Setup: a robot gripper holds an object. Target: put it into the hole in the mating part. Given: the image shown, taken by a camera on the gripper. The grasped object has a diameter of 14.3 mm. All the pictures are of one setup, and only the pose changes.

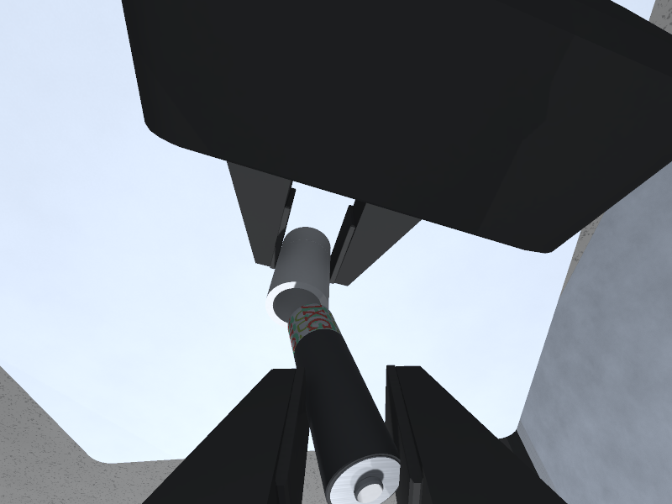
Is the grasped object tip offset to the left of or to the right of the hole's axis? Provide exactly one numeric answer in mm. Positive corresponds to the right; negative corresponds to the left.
+4.9

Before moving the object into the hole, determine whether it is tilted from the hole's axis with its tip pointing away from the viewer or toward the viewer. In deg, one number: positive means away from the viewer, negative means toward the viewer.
+13

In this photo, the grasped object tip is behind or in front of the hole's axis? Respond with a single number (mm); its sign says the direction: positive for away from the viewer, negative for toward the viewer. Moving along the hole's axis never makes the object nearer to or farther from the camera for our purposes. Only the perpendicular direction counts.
+0.4

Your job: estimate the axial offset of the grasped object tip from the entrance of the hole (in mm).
6.2

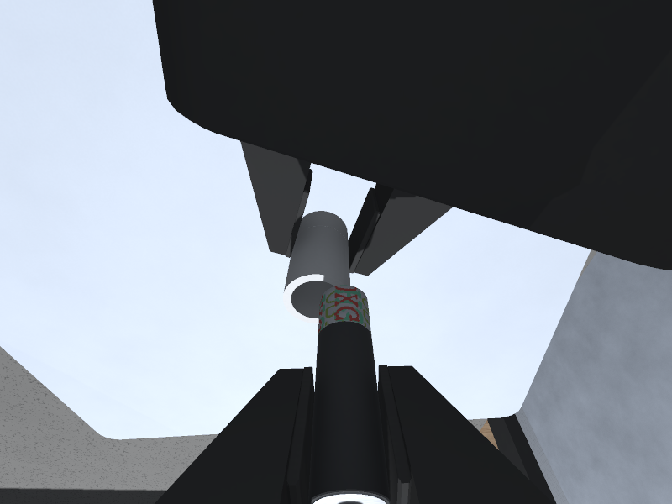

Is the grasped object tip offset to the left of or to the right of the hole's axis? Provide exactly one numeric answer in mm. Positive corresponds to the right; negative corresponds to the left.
+8.0

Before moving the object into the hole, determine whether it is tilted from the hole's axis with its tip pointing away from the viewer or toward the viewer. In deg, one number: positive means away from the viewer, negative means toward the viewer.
0

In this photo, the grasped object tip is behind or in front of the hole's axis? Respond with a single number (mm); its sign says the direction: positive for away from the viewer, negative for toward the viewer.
+0.1

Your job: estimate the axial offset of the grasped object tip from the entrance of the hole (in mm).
0.4

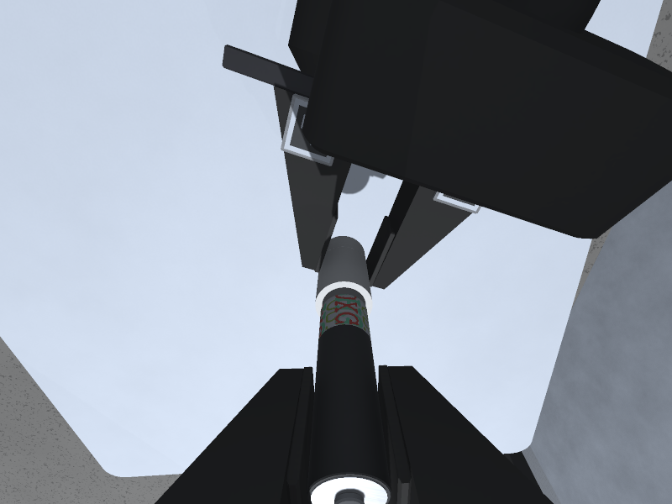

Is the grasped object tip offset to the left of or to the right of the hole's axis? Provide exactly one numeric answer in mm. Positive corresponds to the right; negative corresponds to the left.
-0.1

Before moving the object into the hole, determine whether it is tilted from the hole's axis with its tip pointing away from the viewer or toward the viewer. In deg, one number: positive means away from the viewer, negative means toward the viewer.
0

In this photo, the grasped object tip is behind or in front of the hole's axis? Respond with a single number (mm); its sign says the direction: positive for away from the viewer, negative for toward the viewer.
-7.6

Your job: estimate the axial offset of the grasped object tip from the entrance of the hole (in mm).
13.6

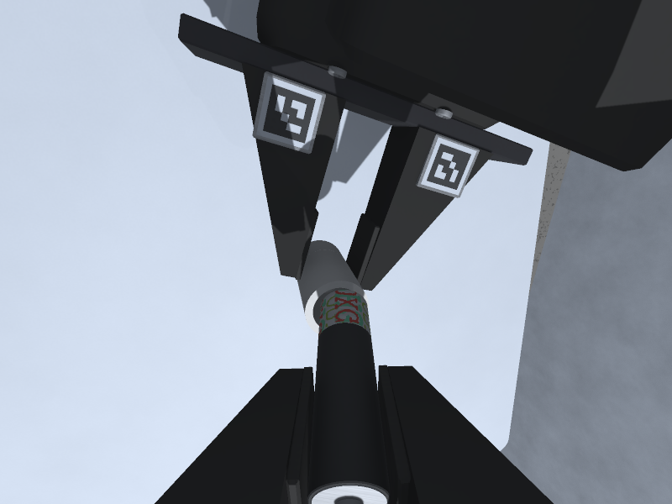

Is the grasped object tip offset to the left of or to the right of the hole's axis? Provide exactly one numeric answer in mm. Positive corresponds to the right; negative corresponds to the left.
+2.1

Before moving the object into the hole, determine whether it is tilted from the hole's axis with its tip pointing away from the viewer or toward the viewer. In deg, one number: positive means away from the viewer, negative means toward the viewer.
-5

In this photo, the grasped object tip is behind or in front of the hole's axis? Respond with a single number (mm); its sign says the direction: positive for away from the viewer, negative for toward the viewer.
-1.9

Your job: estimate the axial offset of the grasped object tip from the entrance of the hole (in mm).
2.9

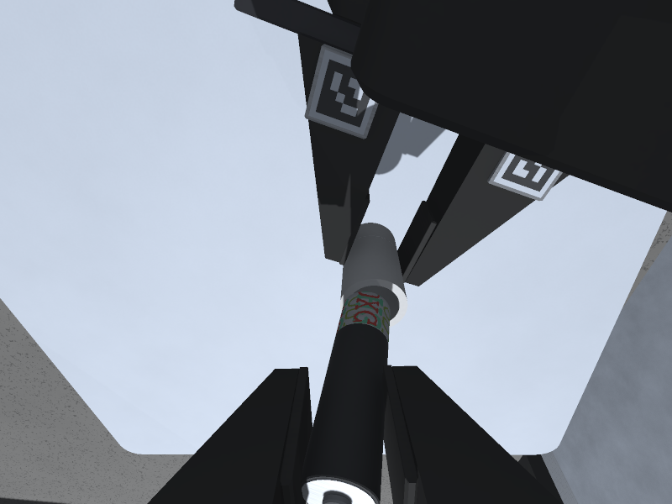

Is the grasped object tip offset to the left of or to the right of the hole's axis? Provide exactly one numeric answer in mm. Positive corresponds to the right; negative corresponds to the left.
-2.2

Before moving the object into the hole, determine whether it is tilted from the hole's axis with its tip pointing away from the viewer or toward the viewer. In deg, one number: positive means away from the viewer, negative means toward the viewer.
+1

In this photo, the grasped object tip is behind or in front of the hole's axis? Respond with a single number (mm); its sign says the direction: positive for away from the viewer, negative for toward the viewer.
+0.5

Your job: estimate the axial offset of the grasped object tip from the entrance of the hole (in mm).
0.9

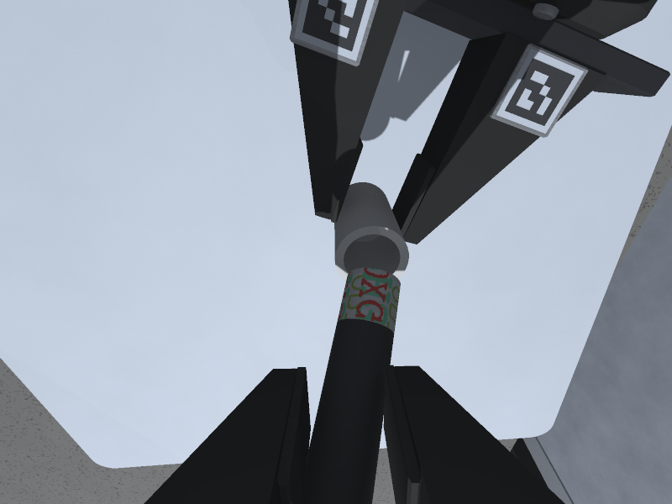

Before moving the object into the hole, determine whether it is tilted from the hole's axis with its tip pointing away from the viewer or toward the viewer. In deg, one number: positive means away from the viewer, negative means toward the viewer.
-27

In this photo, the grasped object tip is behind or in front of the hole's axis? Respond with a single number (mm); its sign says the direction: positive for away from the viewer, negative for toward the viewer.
+3.3

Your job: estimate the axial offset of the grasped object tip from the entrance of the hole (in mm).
4.8
